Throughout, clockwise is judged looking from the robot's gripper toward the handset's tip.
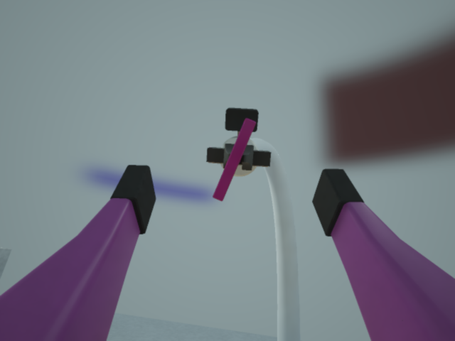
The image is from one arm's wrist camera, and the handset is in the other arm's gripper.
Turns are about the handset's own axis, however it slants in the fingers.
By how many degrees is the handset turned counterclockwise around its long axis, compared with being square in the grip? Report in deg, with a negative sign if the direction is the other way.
+19
